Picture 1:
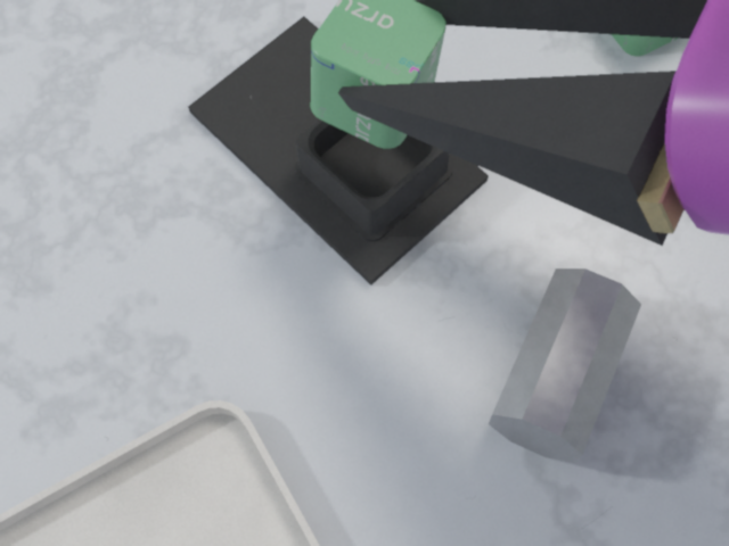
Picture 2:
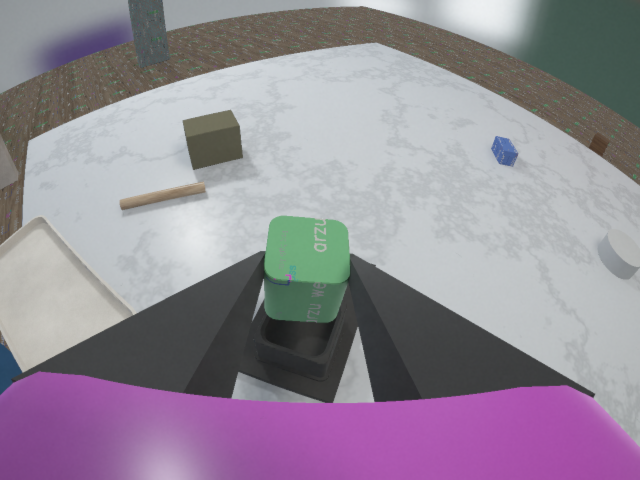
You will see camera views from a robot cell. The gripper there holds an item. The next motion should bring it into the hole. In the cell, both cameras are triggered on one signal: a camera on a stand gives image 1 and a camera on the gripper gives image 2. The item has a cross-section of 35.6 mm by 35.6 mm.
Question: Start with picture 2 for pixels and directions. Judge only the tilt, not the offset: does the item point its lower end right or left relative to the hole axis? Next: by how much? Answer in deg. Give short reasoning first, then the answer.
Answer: Lower end at x=301, y=290
30 mm back along its center line: x=307, y=253
If it were straight, that would be at x=302, y=250
The difference has a component of 5.1 px right
At about 2.3 px/mm, that's 5.1 / 2.3 = 2.2 mm
Its upper end leans asin(2.2 / 30) = 4° that way, so its lower end points left
Answer: left, 4°
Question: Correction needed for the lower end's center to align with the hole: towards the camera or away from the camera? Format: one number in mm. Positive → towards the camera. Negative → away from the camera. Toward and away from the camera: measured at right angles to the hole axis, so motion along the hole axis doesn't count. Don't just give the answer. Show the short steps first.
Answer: Picture 2: lower end at x=301, y=290, hole at x=301, y=321
Picture 1: lower end at x=372, y=96, hole at x=373, y=141
Let g be the gap along the axis, d the offset away from picture 2's camera, and s the offset to the right in picture 2
s ≈ 0.0 mm
In picture 2 it looks 15.6 mm out along the axis: 0.5 g + 0.87 d = 15.6
In picture 1 it looks 0.0 mm across the axis (right is positive): -0.89 d + 0.46 s = 0.0
Solving: g = 31.2 mm, d = 0.0 mm
Answer: 0.0
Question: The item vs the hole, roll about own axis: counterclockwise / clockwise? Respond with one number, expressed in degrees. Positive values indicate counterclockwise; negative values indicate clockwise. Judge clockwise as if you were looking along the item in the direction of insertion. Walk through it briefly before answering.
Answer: Across its lower end, its midline runs from x=266, y=287 to x=336, y=292
Matched to the hole, that would run from x=269, y=278 to x=335, y=302
So it's rolled about 18° counterclockwise
Answer: 18
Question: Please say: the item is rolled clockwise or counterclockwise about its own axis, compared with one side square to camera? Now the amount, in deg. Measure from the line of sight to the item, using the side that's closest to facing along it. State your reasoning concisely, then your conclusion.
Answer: Across its lower end, its midline runs from x=266, y=287 to x=336, y=292
Square to the camera, that would run from x=267, y=284 to x=336, y=295
So it's rolled about 5° counterclockwise
Answer: counterclockwise, 5°
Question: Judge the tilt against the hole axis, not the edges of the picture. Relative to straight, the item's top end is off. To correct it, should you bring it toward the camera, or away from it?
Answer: away
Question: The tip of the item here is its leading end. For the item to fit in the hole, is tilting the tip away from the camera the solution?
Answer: No
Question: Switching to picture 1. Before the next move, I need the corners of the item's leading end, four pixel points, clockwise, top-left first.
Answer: x=351, y=40, x=439, y=81, x=394, y=155, x=303, y=112
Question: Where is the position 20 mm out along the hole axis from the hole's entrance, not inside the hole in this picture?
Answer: x=372, y=113
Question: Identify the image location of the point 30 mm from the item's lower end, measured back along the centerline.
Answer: x=378, y=42
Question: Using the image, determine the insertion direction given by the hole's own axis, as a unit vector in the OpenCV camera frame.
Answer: [0.02, 0.38, 0.92]
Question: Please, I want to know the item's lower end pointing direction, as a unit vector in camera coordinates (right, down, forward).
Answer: [-0.06, 0.42, 0.90]
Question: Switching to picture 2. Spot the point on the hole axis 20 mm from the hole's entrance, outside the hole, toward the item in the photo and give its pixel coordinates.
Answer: x=301, y=302
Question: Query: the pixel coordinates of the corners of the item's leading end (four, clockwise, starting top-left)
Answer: x=269, y=259, x=335, y=264, x=337, y=323, x=263, y=318
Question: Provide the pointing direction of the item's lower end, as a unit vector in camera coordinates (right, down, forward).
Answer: [-0.12, 0.65, 0.75]
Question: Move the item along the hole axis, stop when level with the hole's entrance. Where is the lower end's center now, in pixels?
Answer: x=301, y=321
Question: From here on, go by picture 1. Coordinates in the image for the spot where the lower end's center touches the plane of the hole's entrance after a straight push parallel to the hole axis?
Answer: x=373, y=141
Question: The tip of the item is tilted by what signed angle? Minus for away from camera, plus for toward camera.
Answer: +3°
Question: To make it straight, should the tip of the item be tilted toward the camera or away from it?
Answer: The tip should be tilted 3° away from the camera.
